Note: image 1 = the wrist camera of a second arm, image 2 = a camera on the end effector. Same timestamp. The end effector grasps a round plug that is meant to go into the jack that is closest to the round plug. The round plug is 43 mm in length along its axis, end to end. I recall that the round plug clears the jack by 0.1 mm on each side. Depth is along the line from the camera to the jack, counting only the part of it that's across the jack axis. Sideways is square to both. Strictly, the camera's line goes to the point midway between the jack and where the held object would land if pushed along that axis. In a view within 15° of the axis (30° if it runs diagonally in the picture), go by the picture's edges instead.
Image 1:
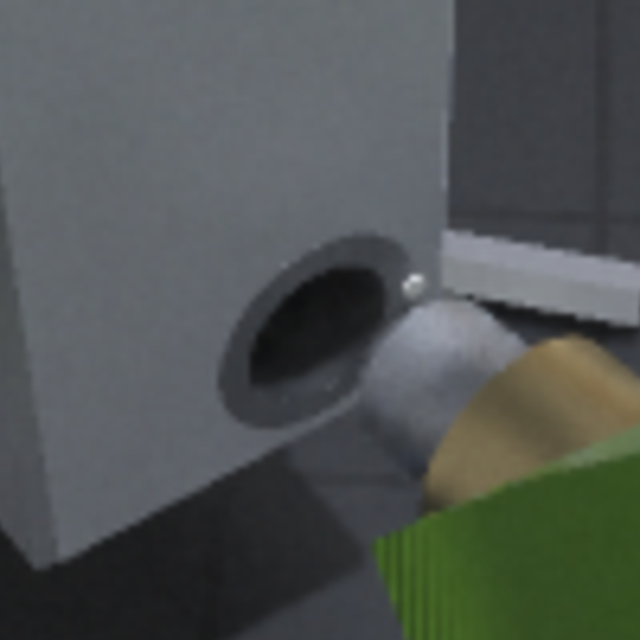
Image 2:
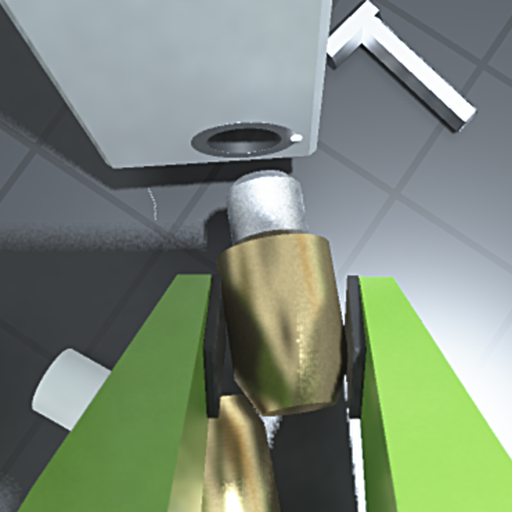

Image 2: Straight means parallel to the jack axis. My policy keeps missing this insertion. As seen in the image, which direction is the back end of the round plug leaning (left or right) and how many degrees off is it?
Right, 5 degrees

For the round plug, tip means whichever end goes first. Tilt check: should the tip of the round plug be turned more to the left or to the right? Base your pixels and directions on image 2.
right

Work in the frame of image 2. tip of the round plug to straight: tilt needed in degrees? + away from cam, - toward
-4°

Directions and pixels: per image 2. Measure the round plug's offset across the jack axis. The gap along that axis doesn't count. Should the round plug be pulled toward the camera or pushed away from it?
pushed

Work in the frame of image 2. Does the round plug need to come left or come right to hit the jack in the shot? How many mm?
Left, 3 mm

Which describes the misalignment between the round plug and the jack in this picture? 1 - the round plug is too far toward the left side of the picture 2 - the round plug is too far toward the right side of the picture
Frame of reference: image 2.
2
